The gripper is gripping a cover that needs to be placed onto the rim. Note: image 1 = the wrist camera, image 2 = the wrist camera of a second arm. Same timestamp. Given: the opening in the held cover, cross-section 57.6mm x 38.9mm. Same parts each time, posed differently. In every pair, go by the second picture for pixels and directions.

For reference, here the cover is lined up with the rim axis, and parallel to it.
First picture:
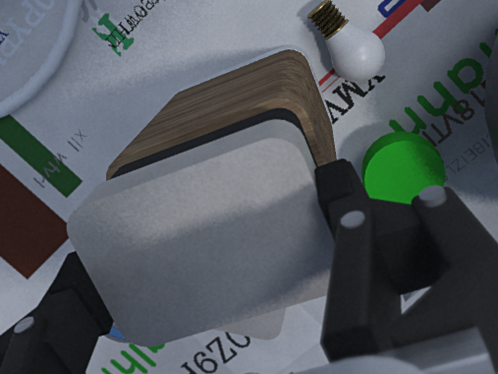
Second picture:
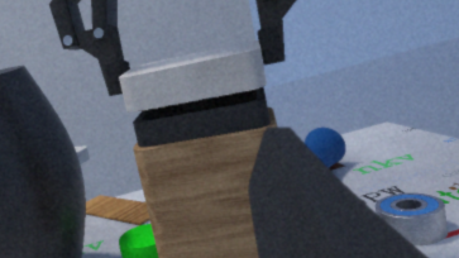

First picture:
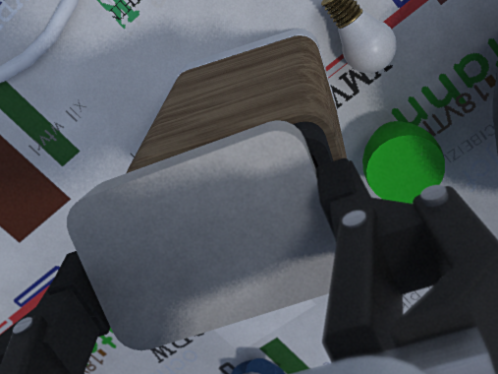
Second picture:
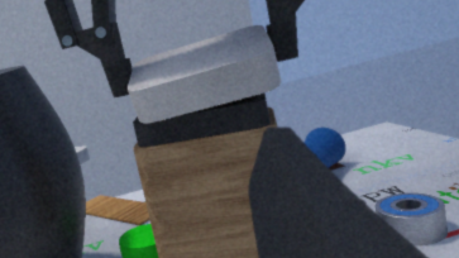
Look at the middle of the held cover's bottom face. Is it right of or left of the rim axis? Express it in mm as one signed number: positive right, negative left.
4

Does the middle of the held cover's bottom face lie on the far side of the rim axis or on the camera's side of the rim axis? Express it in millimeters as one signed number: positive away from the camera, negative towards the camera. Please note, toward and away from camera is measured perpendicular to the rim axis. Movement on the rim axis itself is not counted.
-6

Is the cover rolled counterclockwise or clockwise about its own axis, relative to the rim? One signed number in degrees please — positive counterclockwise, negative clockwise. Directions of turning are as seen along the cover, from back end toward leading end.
3

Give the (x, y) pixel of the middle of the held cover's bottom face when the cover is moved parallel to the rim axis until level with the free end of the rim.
(209, 103)

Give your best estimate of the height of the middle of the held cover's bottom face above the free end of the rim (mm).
7 mm

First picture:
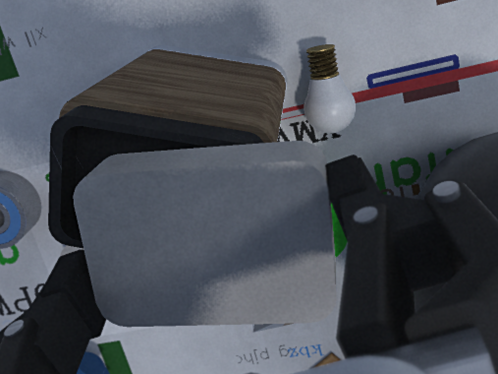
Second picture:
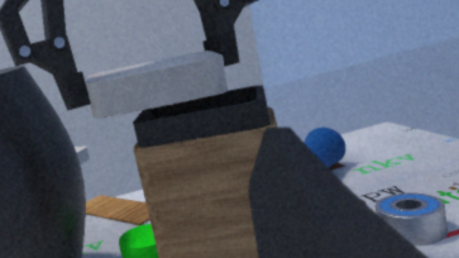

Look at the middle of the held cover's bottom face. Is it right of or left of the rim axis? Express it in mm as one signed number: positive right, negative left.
-18

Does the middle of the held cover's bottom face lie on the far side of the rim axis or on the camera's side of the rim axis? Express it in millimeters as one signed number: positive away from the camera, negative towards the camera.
4

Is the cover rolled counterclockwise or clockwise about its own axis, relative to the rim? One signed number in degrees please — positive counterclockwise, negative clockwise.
15

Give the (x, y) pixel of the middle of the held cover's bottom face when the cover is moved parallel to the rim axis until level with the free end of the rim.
(159, 110)

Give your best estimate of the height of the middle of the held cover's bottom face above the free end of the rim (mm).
6 mm

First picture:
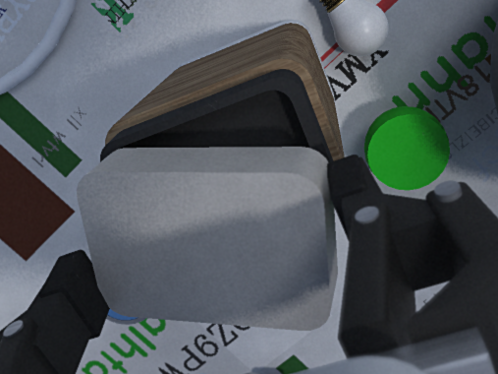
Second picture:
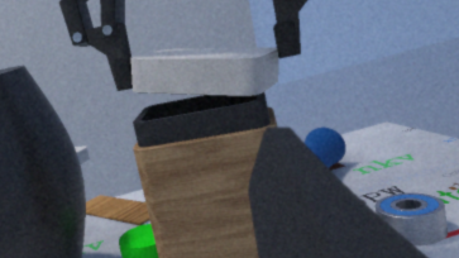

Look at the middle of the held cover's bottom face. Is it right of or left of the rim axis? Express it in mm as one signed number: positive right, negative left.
4

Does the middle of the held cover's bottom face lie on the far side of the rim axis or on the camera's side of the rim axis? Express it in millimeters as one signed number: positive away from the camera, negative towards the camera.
9

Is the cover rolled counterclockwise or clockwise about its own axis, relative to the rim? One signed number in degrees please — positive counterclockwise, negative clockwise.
-17

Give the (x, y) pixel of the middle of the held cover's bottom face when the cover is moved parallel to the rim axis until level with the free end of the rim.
(207, 98)

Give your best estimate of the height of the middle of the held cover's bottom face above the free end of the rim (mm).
6 mm

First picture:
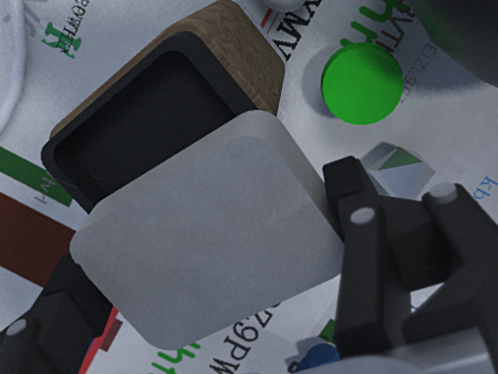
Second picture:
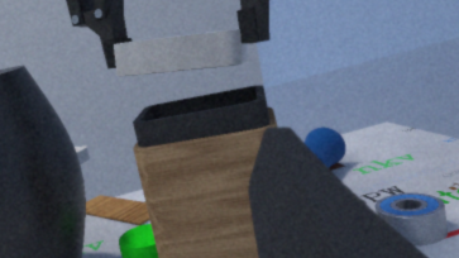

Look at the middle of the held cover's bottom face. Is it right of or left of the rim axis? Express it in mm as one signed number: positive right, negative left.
-4

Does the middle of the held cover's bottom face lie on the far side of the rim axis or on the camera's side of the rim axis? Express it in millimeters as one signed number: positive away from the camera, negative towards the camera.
25

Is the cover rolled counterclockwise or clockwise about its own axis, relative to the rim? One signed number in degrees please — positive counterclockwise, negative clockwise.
-5

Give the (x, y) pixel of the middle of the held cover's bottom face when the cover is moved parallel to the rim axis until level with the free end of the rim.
(189, 95)

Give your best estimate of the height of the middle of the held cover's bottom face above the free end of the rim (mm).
15 mm

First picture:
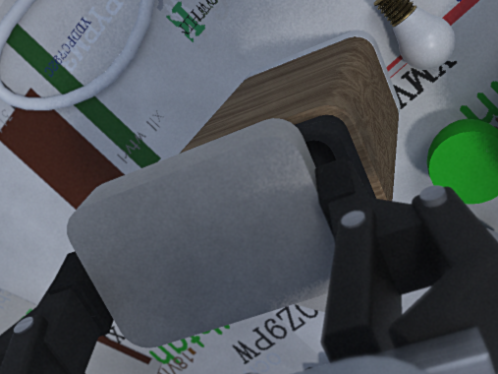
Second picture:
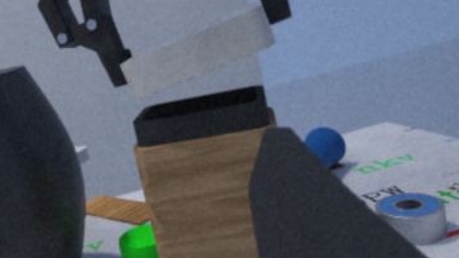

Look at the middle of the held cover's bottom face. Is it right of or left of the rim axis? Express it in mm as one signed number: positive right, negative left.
6

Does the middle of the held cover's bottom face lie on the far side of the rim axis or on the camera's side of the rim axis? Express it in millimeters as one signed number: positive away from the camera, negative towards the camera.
-10

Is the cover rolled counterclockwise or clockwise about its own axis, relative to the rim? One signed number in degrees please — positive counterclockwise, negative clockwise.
-1

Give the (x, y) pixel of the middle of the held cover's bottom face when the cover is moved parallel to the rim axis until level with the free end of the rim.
(212, 105)

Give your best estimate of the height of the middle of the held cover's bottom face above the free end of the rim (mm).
17 mm
